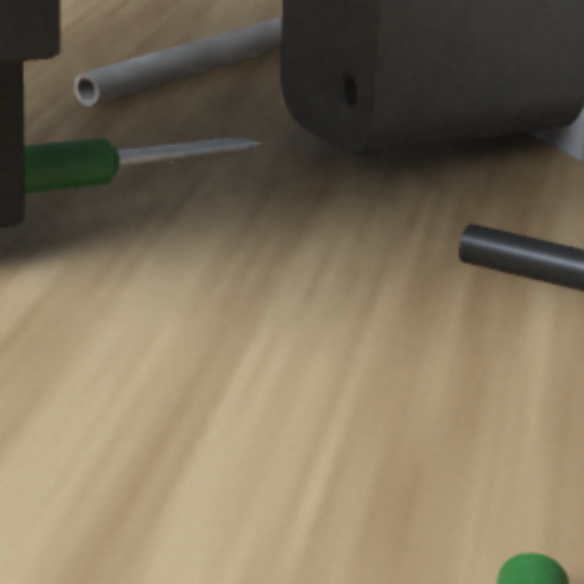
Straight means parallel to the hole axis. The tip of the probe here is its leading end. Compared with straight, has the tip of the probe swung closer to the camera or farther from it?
farther
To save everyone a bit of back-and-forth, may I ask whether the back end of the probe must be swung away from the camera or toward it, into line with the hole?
Away
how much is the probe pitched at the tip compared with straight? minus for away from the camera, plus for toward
-2°
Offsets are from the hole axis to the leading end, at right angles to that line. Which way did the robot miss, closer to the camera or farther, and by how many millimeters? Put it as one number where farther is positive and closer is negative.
-9.1 mm
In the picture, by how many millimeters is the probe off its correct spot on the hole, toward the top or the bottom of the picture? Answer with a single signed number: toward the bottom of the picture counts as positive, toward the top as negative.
+7.6 mm
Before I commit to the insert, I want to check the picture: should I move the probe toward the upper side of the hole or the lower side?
Move it toward the upper side in the picture.
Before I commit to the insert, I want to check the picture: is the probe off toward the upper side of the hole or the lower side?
It's off toward the lower side in the picture.
